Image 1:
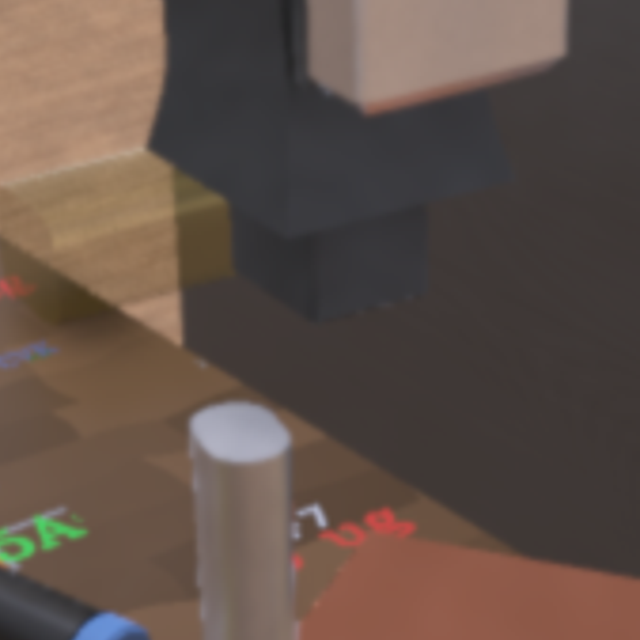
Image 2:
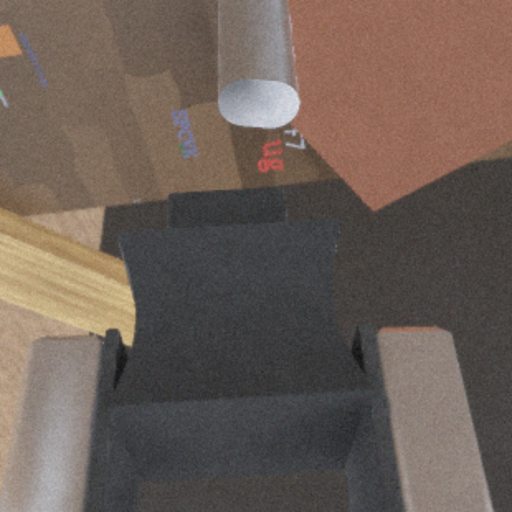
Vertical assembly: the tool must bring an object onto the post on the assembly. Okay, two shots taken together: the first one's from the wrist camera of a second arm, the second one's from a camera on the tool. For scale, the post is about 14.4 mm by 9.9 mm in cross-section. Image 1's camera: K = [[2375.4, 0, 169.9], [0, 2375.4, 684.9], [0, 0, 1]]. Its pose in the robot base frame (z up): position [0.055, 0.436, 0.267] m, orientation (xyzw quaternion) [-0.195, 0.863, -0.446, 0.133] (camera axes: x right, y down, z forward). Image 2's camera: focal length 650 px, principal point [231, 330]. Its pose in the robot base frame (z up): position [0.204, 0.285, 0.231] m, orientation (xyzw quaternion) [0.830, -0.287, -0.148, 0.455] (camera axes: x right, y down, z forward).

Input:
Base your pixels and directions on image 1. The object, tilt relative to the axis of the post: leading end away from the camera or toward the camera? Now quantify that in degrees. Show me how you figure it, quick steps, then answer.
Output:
If it were straight, the object would be seen about 65° from end-on
It's seen about 67° from end-on
Its rear end leans 67 - 65 = 2° away from the camera, so its leading end points toward the camera
Answer: 2 deg toward
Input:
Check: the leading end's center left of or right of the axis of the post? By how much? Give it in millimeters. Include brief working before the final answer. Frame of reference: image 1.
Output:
Leading end at [328, 281], post at [240, 432]
Gap along the axis ≈ 18.9 mm
Pushed straight on, it lands at [331, 434]
Its miss has a component of 91.6 px right
Scale that way ≈ 8.79 px/mm
Offset = 91.6 / 8.79 = 10.4 mm
Answer: 10.4 mm right
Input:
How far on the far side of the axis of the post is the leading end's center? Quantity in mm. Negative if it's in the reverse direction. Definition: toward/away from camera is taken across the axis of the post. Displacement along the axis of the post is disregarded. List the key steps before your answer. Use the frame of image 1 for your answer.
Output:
Image 1: leading end at [328, 281], post at [240, 432]
Image 2: leading end at [226, 219], post at [258, 104]
Let g be the gap along the axis, d the offset away from image 1's camera, and s the offset to the right in image 1
s ≈ 10.4 mm
In image 1 it looks 15.8 mm out along the axis: 0.88 g + 0.48 d - 0.01 s = 15.8
In image 2 it looks -6.6 mm across the axis (right is positive): 0.85 d - 0.52 s = -6.6
Solving: g = 18.8 mm, d = -1.4 mm
Answer: -1.4
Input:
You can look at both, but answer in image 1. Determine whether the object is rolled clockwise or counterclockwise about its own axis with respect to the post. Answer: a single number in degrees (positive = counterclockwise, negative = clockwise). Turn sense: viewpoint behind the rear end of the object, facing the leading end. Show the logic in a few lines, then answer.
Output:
Across its leading end, its midline runs from [270, 297] to [386, 266]
Matched to the post, that would run from [266, 293] to [390, 269]
So it's rolled about 8° counterclockwise
Answer: 8
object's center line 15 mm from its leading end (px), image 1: [323, 148]
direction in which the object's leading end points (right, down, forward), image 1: [0.07, 0.84, 0.53]
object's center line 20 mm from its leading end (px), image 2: [233, 316]
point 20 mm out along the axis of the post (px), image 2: [263, 186]
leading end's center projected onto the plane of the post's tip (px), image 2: [225, 143]
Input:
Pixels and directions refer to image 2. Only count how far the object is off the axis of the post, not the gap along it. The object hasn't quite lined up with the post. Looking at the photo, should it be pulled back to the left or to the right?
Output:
It should be pulled back to the right.
